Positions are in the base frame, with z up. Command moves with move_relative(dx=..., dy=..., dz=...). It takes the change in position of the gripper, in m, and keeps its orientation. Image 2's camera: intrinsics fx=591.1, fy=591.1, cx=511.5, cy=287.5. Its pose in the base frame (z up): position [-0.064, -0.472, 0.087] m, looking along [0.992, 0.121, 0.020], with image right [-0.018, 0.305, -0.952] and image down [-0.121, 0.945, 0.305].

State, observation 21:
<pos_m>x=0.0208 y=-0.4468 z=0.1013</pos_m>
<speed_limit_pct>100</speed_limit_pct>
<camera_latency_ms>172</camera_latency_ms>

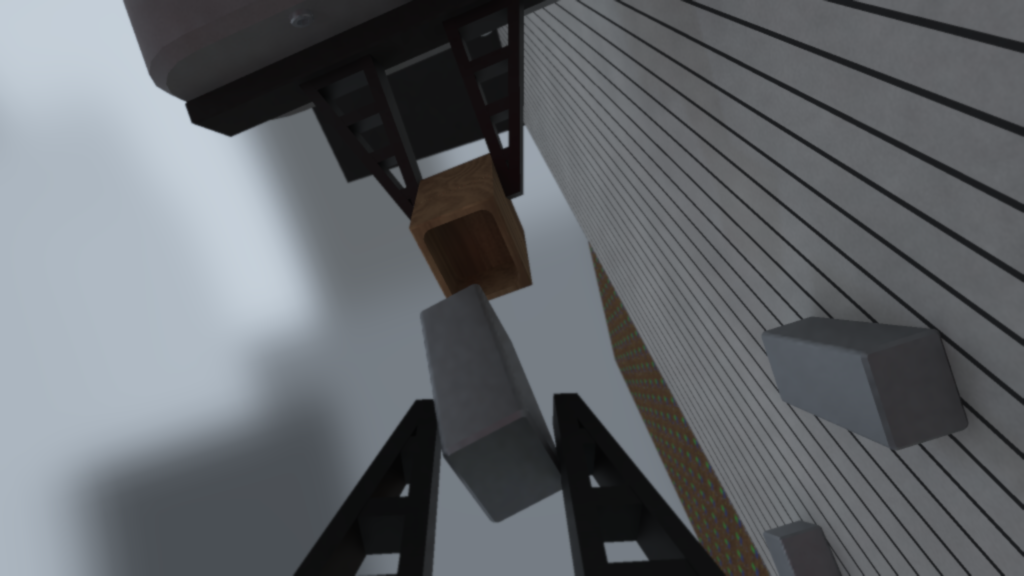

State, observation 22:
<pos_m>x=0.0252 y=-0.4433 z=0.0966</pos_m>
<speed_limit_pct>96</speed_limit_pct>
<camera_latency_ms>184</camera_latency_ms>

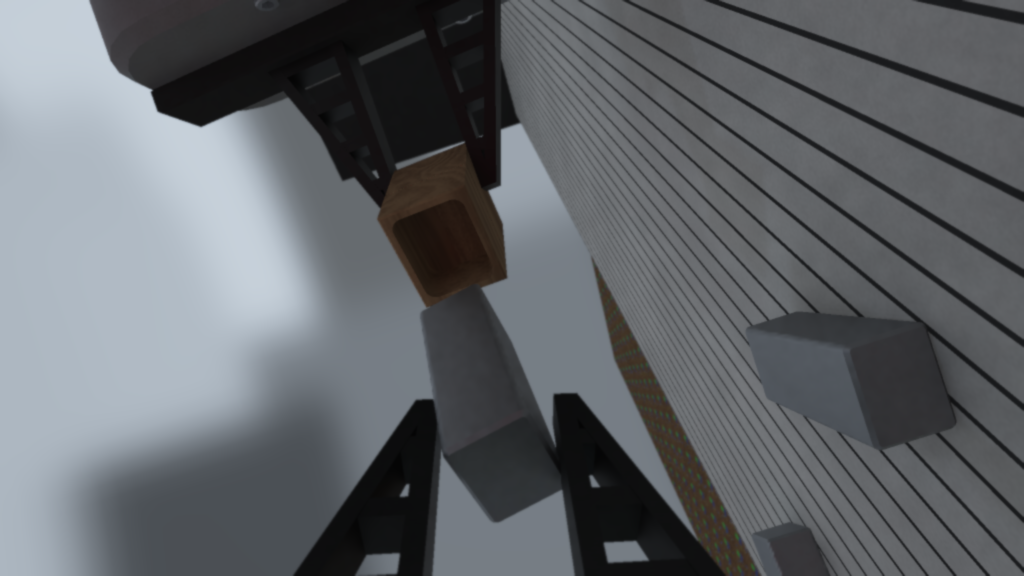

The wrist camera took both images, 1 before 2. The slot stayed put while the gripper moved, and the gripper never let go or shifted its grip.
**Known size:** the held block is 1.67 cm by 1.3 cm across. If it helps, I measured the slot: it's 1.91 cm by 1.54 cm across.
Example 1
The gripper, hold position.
move_relative(dx=0.0000, dy=0.0000, dz=0.0000)

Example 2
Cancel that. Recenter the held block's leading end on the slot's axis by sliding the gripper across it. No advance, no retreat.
move_relative(dx=-0.0049, dy=-0.0118, dz=0.0008)

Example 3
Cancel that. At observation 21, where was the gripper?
x=0.0208 y=-0.4468 z=0.1013
